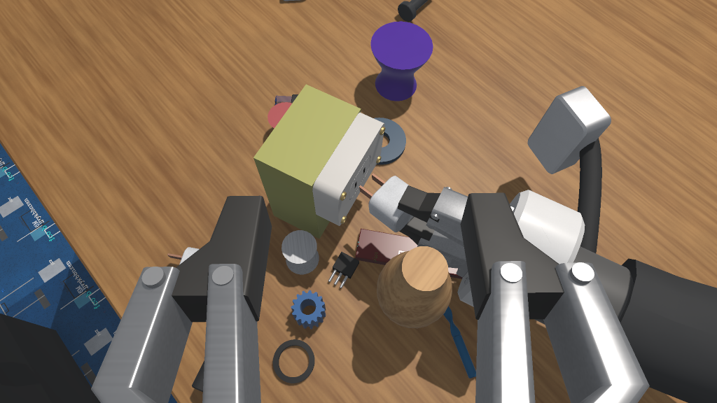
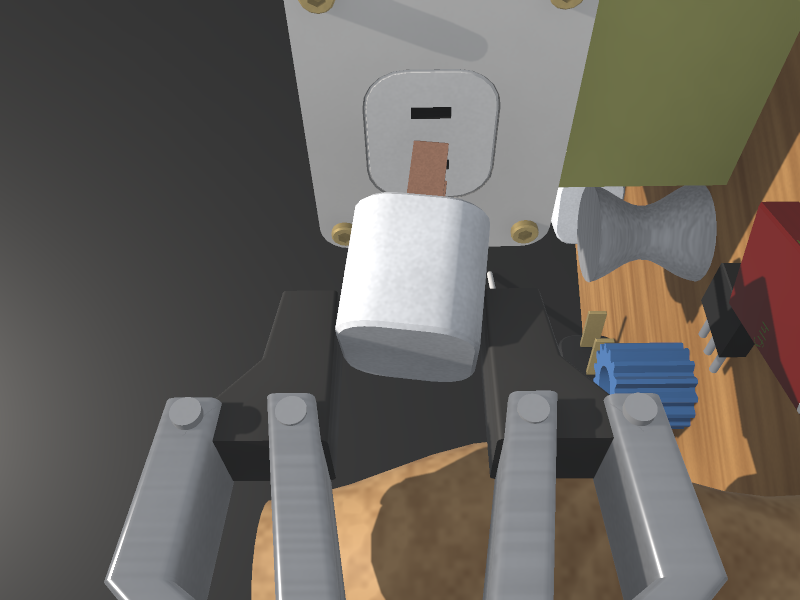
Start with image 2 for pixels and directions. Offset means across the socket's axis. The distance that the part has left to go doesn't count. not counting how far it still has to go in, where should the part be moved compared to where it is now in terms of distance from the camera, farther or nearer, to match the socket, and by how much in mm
nearer, 1.0 mm

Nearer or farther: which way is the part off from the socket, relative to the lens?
Farther

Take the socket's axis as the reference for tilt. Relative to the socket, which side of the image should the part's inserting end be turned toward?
Left

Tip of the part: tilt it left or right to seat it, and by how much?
Left by 8°

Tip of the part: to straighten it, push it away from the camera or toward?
Away

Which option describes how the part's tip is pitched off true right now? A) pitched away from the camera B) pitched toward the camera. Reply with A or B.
B
